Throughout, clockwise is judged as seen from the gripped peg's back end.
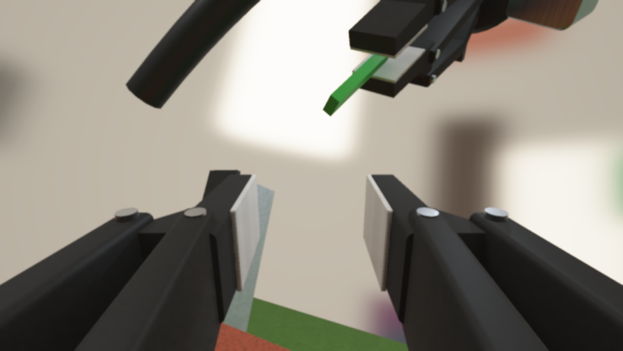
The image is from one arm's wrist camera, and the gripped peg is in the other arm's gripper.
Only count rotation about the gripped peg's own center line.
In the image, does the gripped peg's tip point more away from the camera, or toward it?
Toward
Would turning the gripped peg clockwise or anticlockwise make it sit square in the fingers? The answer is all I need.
Clockwise
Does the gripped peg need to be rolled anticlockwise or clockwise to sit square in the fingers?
Clockwise
